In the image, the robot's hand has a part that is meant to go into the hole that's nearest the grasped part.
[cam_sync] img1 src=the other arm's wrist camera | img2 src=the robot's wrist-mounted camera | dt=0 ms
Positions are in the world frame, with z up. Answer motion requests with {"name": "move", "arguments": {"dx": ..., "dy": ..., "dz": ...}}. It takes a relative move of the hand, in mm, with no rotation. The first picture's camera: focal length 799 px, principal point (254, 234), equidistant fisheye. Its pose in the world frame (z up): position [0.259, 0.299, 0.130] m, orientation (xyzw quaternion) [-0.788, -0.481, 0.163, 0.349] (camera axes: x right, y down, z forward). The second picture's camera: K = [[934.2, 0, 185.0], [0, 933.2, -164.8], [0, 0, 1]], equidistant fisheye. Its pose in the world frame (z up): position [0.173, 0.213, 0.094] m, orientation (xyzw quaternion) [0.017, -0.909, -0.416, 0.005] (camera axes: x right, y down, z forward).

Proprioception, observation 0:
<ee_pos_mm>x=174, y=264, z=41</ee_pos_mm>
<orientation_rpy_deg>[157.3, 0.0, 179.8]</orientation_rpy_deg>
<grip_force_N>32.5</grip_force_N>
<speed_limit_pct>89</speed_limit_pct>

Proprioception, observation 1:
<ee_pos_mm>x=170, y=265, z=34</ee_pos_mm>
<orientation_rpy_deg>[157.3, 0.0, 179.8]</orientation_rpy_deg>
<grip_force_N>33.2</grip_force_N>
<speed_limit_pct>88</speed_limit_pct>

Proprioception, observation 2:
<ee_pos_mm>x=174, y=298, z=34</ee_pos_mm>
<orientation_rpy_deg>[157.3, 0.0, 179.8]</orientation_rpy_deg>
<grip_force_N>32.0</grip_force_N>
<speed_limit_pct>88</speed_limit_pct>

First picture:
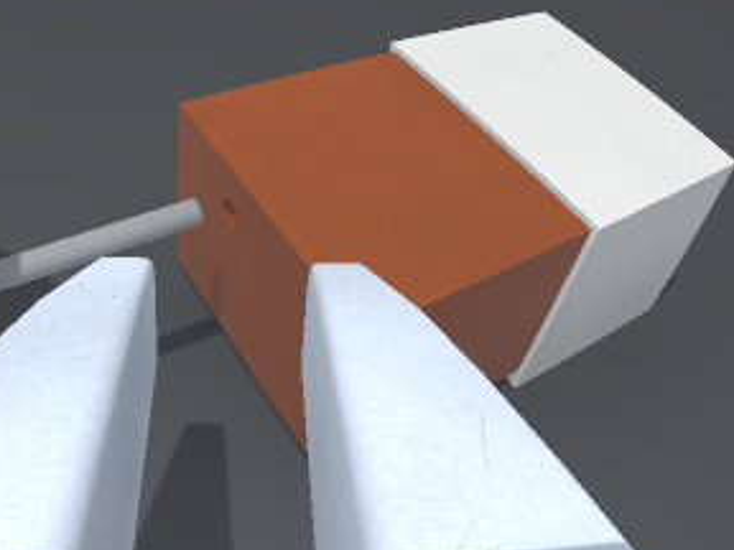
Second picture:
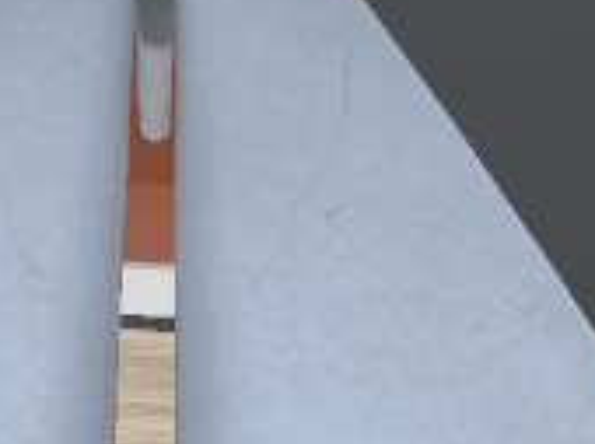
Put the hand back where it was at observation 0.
{"name": "move", "arguments": {"dx": 0, "dy": -34, "dz": 7}}
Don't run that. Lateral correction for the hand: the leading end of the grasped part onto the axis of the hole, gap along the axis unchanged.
{"name": "move", "arguments": {"dx": 0, "dy": 0, "dz": -3}}
